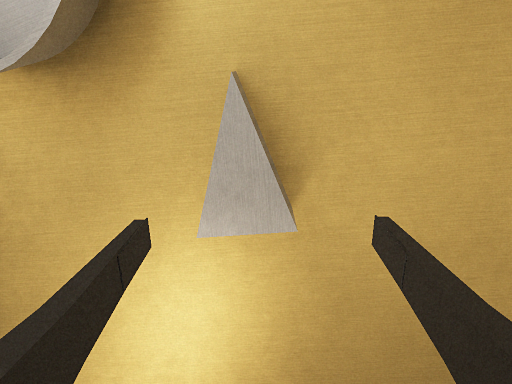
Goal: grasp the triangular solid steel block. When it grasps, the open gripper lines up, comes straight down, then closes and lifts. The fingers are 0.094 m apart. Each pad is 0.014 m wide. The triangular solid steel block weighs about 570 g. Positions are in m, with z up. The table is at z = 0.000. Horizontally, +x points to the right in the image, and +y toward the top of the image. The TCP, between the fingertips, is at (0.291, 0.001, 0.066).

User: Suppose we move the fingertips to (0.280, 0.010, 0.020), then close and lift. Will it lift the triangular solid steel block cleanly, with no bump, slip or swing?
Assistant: Yes.

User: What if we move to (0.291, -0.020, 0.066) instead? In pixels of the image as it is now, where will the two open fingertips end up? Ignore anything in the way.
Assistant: (154, 275) and (367, 273)

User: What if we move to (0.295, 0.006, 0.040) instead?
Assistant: (172, 199) and (365, 197)
